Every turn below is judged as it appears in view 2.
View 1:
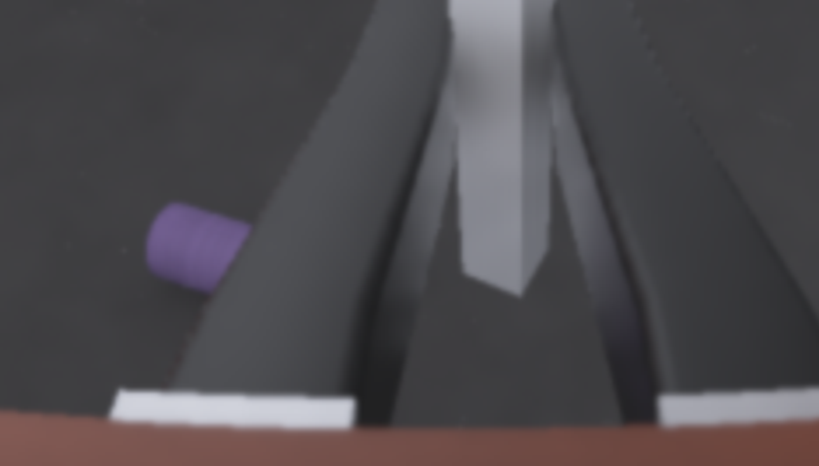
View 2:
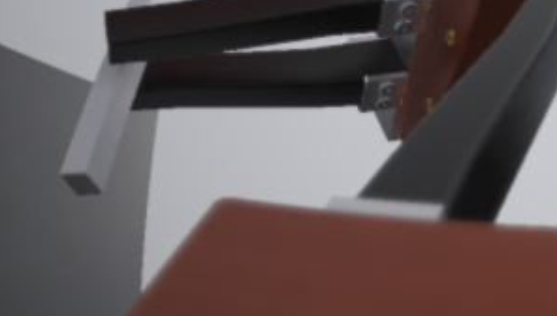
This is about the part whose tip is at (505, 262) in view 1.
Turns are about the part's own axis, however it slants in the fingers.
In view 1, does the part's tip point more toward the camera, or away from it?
Away

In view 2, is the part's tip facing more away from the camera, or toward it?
Toward

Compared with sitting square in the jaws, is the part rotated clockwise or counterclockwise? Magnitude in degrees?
Counterclockwise, 26.5 degrees
